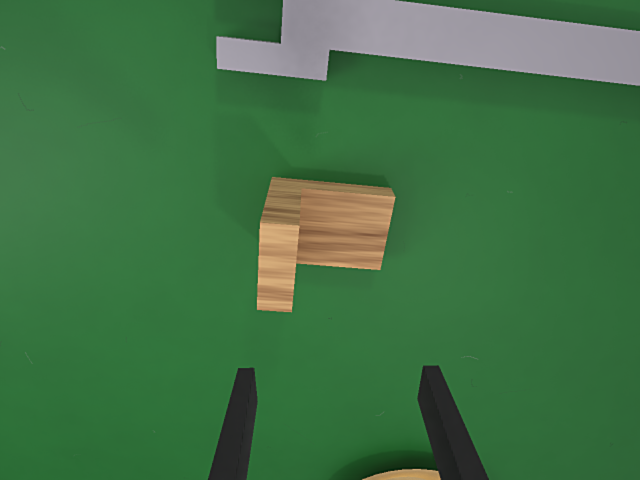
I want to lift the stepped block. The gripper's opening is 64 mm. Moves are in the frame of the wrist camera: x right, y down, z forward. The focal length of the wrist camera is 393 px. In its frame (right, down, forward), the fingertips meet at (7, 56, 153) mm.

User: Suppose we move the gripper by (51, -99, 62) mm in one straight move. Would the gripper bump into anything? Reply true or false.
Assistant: false

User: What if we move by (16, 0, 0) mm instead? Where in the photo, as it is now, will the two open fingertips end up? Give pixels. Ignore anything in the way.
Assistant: (297, 385) and (460, 383)

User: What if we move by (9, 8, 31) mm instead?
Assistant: (286, 378) and (422, 376)

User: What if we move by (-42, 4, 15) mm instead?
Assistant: (162, 380) and (312, 378)

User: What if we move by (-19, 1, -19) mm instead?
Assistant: (190, 407) and (378, 404)
